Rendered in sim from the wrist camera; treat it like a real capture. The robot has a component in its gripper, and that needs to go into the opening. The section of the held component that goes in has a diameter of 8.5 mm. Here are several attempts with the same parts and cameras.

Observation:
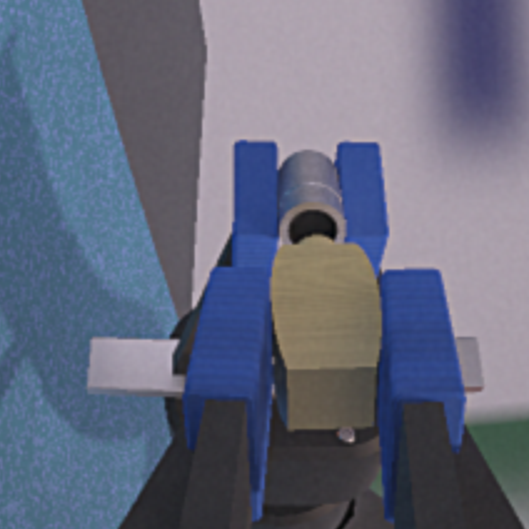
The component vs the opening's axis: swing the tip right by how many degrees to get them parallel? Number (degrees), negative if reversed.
0
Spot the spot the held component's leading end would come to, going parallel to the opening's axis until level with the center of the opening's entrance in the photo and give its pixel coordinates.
(314, 230)

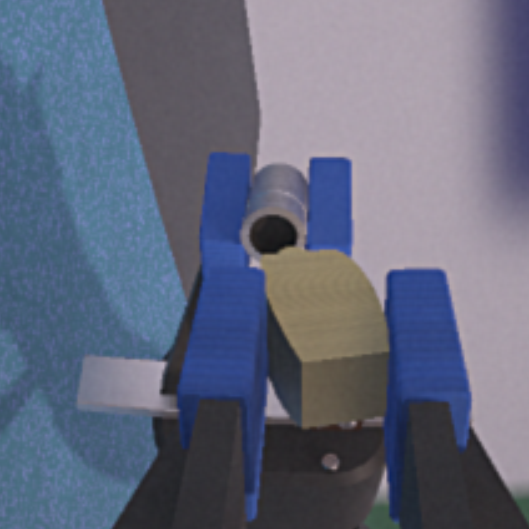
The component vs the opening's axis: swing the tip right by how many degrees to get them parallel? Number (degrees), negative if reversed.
13
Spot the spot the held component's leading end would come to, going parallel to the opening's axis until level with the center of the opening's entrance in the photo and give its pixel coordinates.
(293, 236)

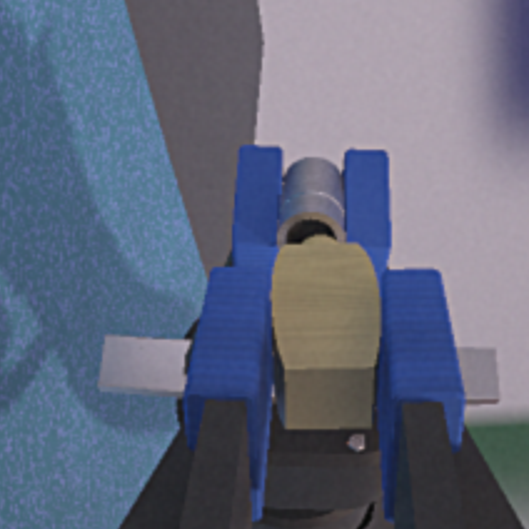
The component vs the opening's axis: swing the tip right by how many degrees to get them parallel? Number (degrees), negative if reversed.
3
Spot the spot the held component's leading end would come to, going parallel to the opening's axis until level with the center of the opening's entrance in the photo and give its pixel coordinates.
(320, 241)

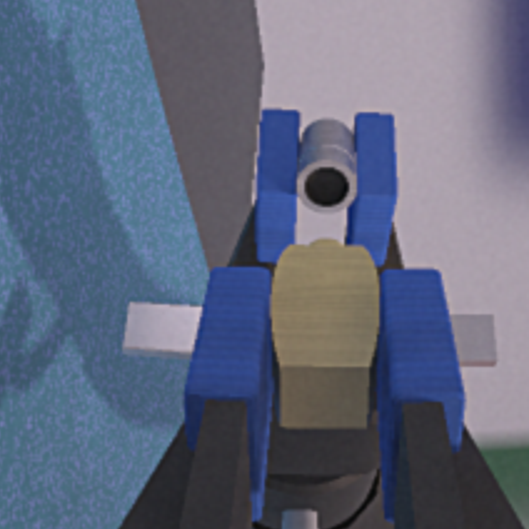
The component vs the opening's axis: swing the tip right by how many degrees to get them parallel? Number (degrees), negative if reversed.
0
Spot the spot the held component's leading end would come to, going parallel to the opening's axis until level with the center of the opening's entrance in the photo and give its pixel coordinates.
(326, 187)

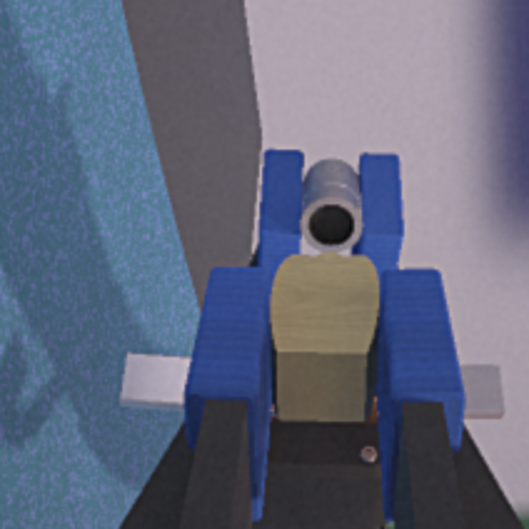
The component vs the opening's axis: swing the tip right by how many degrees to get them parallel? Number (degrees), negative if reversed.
-2
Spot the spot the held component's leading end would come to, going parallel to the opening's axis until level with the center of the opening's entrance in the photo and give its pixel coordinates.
(329, 223)

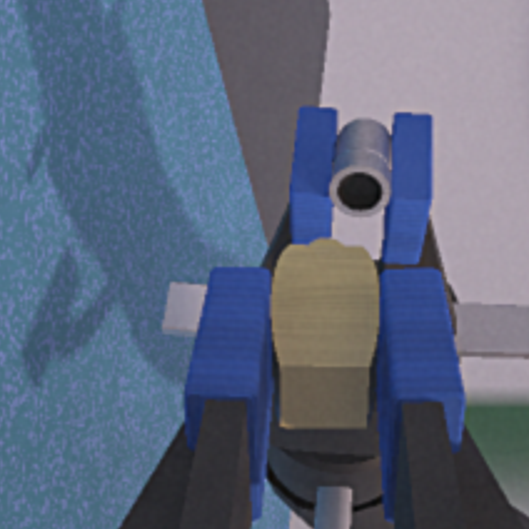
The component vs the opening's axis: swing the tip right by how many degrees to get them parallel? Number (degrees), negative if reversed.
4
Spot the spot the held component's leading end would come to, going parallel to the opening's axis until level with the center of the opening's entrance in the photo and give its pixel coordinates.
(336, 182)

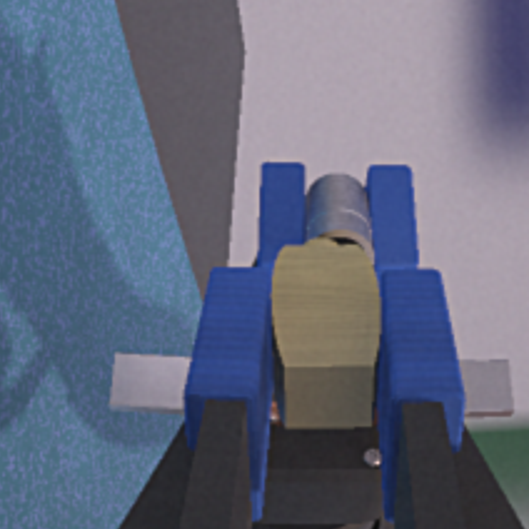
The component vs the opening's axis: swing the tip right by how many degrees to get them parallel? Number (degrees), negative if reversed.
1
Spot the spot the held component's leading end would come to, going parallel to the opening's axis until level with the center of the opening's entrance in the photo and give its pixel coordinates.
(320, 253)

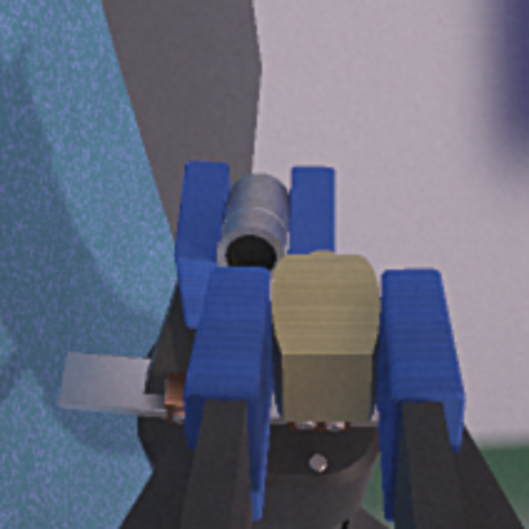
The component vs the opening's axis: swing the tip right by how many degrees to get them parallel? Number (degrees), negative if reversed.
1
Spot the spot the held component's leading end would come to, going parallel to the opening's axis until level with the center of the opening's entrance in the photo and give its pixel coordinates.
(322, 264)
